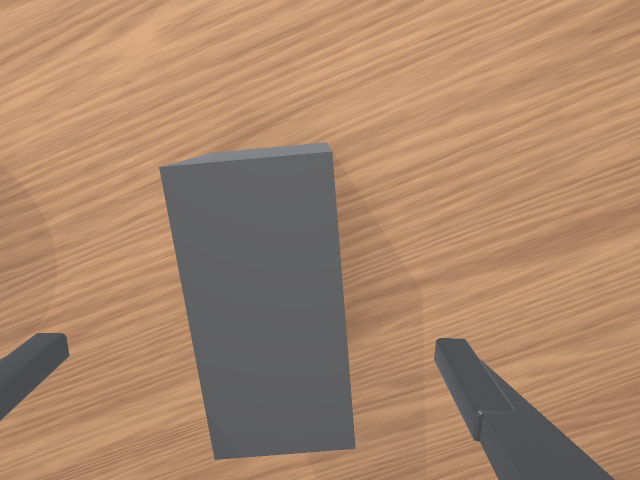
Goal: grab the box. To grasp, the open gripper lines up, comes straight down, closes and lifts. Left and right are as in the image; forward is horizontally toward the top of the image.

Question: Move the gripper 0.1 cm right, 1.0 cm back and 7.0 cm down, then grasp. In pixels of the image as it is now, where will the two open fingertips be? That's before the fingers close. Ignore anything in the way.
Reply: (165, 283) and (390, 286)

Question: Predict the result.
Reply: It's held firmly, and lifts cleanly.
